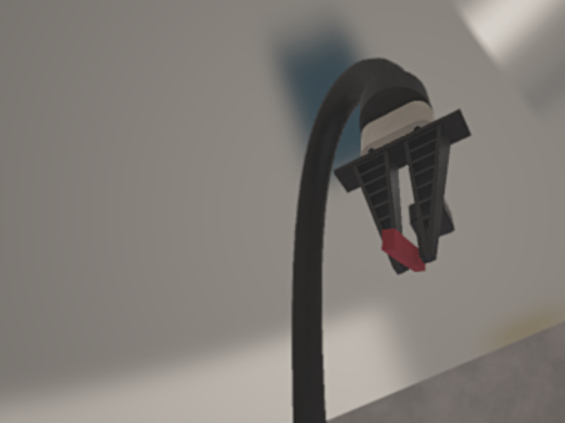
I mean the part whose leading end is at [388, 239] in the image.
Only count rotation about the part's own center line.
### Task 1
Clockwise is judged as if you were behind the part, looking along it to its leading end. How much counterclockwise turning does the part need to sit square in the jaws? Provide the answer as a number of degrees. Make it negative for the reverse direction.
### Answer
-17
